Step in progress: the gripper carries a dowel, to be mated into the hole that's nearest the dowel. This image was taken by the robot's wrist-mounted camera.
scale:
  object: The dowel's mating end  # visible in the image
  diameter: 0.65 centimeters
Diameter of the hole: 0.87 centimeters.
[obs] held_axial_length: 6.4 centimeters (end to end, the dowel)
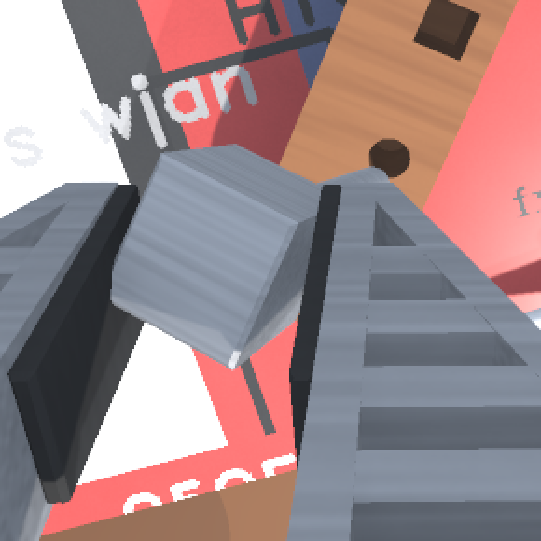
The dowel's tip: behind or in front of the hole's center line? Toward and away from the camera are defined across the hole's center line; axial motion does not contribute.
in front
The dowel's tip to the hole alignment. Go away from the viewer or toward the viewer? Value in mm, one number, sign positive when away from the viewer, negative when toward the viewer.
+5.2
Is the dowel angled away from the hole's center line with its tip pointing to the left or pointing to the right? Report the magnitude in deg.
right, 12.8°
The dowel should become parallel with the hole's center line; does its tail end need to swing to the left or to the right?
right
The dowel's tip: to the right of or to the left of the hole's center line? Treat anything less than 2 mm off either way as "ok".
left
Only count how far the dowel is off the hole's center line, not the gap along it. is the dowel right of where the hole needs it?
no
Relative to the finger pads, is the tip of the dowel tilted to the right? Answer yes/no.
yes
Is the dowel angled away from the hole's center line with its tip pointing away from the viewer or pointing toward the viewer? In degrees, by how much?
away, 13.2°
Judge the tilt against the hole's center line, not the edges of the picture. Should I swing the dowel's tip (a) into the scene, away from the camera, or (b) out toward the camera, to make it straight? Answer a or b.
b
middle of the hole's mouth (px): (389, 158)
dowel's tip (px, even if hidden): (372, 186)
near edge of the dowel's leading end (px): (374, 169)
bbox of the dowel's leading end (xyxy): [356, 169, 388, 202]
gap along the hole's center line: 31.0 mm
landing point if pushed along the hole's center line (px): (379, 133)
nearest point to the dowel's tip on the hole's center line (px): (384, 216)
